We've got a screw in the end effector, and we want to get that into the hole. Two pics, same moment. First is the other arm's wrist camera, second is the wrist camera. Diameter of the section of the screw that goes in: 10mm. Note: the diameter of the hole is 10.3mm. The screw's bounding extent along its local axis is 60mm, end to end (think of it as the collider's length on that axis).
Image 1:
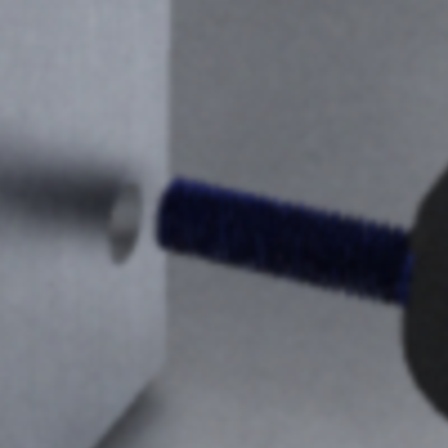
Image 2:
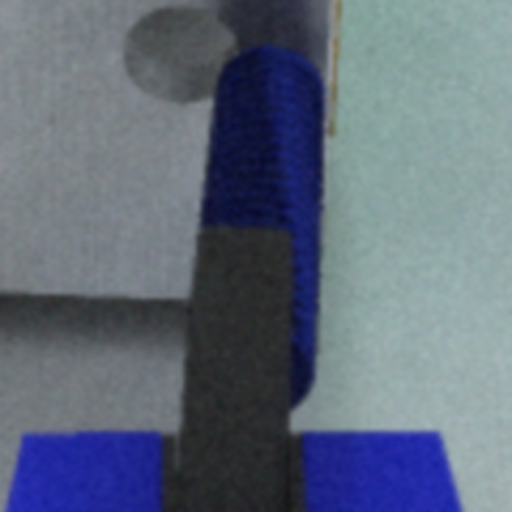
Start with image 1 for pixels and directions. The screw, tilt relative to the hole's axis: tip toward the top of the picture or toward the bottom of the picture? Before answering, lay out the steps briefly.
Tip at [169, 213]
30 mm back along its center line: [394, 265]
If it were straight, that would be at [398, 256]
The difference has a component of 10.1 px toward the bottom of the picture
At about 8.36 px/mm, that's 10.1 / 8.36 = 1.2 mm
Its tail end leans asin(1.2 / 30) = 2° that way, so its tip points toward the top of the picture
Answer: Up
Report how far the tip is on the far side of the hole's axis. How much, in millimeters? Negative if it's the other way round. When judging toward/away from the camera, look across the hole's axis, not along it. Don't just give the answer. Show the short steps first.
Image 1: tip at [169, 213], hole at [125, 224]
Image 2: tip at [270, 89], hole at [180, 55]
Let g be the gap along the axis, d the offset away from image 1's camera, and s the offset downward in image 1
s ≈ -2.4 mm
In image 1 it looks 5.2 mm out along the axis: 0.93 g + 0.37 d = 5.2
In image 2 it looks 8.1 mm across the axis (right is positive): 0.9 d - 0.44 s = 8.1
Solving: g = 2.5 mm, d = 7.8 mm
Answer: +7.8
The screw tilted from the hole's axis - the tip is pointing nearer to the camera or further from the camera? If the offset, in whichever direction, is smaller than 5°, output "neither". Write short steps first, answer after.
If it were straight, the screw would be seen about 70° from end-on
It's seen about 67° from end-on
Its tail end leans 70 - 67 = 3° nearer to the camera, so its tip points further from the camera
Answer: neither
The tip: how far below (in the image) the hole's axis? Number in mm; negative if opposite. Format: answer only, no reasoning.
-2.4
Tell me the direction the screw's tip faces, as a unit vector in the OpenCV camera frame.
[-0.88, -0.26, 0.40]
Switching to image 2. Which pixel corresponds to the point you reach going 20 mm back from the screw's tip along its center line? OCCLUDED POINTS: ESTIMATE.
[258, 247]
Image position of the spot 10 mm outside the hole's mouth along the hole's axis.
[176, 125]
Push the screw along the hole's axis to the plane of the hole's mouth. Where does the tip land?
[270, 72]
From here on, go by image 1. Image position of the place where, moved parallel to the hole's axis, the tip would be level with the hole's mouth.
[151, 210]
